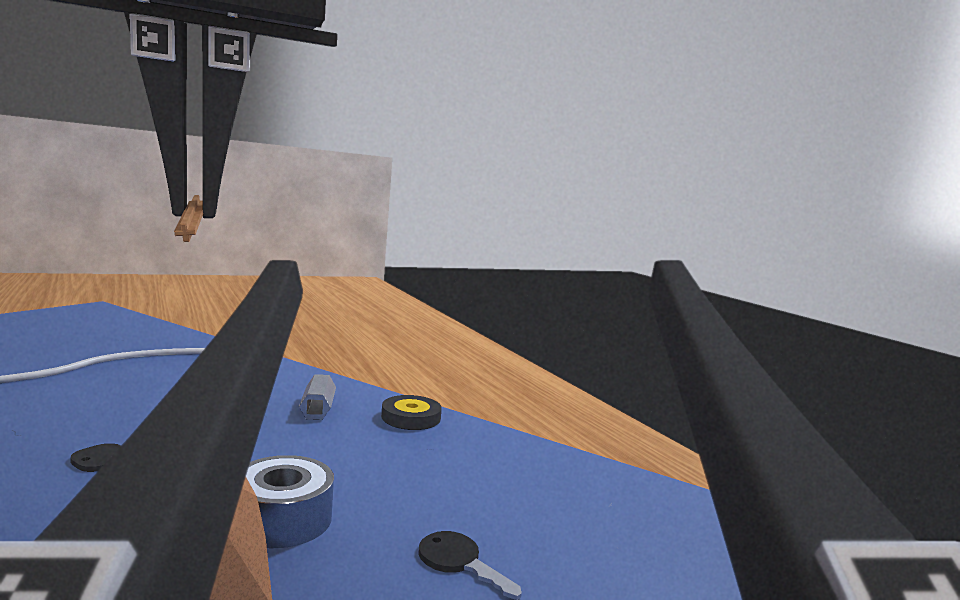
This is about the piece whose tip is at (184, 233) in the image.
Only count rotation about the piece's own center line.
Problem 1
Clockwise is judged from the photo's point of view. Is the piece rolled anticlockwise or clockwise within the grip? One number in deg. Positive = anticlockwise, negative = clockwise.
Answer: +8
